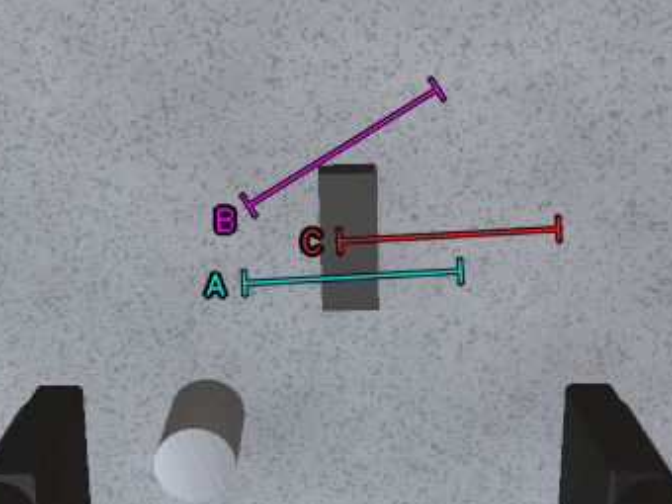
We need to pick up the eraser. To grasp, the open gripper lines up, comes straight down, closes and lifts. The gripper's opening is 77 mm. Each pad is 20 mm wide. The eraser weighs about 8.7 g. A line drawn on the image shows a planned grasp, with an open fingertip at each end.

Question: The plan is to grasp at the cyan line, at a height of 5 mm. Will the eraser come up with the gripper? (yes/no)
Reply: yes
